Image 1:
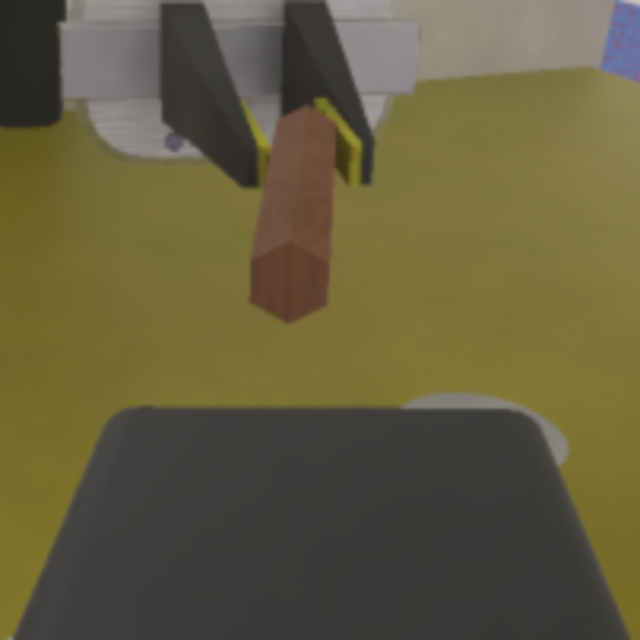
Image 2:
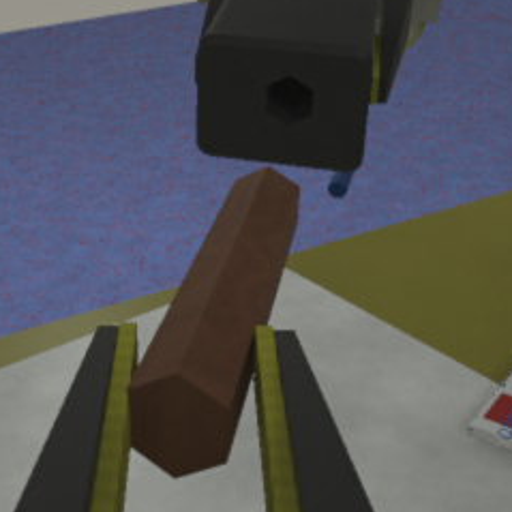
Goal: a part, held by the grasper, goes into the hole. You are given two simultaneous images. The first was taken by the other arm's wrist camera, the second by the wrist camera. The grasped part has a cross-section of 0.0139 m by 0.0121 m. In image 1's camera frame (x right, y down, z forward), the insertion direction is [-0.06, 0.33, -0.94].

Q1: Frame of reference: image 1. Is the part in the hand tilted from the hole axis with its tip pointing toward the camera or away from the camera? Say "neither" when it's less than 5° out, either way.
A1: Away
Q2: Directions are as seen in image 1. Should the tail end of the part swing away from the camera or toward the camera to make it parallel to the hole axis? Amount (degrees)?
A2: 9° away
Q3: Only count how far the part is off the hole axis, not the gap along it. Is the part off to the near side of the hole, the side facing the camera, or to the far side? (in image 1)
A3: near
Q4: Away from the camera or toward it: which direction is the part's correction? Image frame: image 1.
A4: Away from the camera.
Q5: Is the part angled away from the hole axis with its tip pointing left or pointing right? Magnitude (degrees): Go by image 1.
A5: 1° left
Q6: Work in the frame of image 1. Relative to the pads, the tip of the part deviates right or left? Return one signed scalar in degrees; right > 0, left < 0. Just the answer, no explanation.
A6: -13
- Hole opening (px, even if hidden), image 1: (298, 541)
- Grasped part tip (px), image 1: (289, 283)
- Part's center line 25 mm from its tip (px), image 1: (296, 223)
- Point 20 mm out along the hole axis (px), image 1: (301, 465)
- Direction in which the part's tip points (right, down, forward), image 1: [-0.08, 0.46, -0.88]
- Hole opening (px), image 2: (288, 100)
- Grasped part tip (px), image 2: (266, 200)
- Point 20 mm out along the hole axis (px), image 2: (279, 133)
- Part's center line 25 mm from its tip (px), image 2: (244, 256)
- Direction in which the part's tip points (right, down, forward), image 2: [0.29, -0.23, 0.93]
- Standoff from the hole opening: 6.77 cm
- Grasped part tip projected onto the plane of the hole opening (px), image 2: (301, 68)
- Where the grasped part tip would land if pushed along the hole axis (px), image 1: (272, 458)
